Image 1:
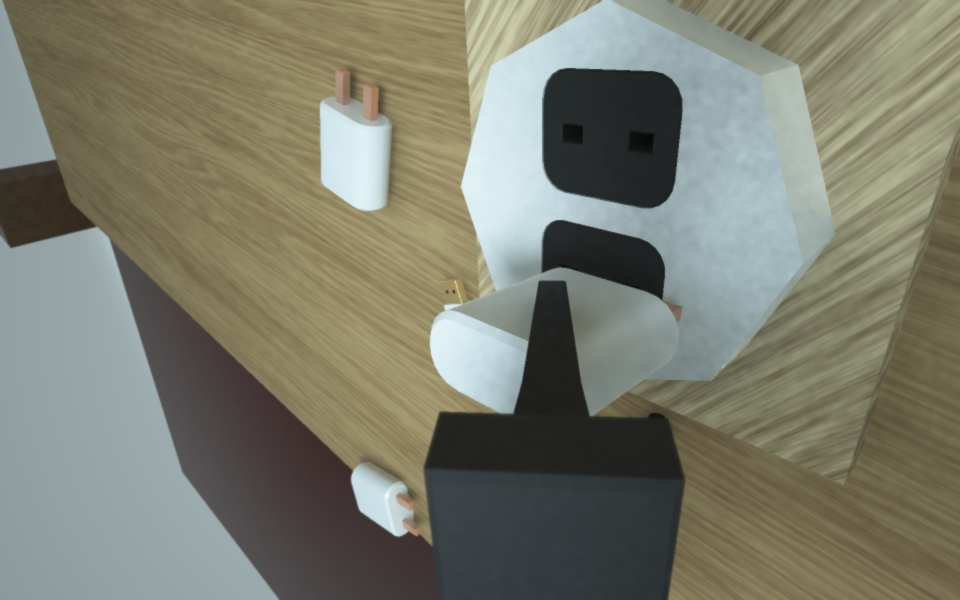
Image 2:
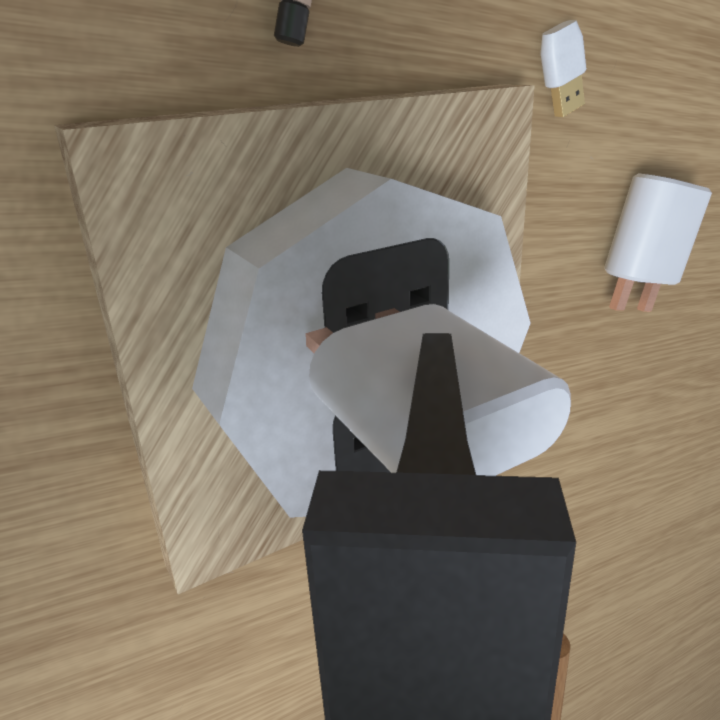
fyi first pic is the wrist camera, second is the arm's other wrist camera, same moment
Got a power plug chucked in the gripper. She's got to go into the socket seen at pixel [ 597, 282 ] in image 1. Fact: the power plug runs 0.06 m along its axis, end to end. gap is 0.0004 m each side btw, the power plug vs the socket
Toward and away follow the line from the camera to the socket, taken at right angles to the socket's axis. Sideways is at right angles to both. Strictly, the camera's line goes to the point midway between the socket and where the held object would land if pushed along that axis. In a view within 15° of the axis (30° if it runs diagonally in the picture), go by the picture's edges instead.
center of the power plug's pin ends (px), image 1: [635, 298]
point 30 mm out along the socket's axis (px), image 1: [535, 318]
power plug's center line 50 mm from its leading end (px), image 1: [522, 357]
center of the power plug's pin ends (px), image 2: [350, 325]
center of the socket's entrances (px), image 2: [389, 304]
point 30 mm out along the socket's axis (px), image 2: [454, 339]
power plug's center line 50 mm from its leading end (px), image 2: [467, 417]
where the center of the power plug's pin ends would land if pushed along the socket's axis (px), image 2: [343, 321]
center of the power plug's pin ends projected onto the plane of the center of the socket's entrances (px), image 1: [643, 293]

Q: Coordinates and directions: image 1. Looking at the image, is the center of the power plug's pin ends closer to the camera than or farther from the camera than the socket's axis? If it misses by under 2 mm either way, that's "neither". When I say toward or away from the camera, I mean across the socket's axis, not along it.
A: closer

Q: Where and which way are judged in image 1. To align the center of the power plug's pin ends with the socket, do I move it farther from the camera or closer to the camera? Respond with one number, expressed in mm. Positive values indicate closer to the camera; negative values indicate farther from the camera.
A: -12

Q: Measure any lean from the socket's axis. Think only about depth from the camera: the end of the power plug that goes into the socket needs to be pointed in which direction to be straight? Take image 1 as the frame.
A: Toward the camera

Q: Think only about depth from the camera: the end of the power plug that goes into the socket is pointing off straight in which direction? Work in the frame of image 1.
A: Away from the camera

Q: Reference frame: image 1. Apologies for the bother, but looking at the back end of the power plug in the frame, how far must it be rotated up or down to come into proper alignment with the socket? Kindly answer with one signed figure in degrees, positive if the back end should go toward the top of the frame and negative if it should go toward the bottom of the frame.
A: -4°
